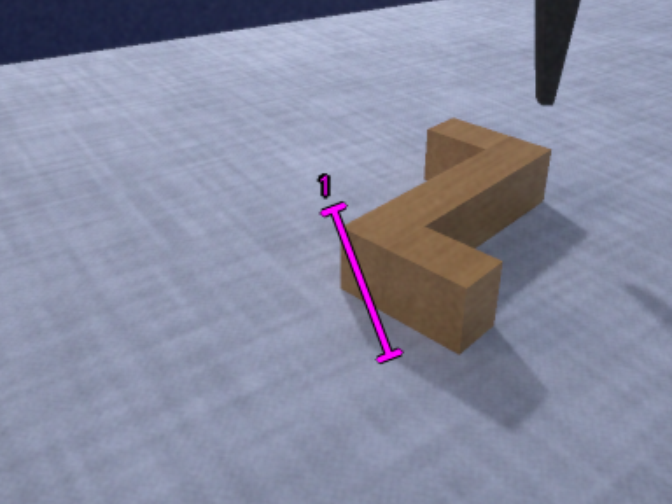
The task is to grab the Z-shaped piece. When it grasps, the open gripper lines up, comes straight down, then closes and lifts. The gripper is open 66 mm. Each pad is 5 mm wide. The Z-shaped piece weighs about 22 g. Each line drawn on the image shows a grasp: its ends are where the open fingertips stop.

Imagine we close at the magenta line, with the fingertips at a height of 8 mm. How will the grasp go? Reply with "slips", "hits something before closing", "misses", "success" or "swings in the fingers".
slips
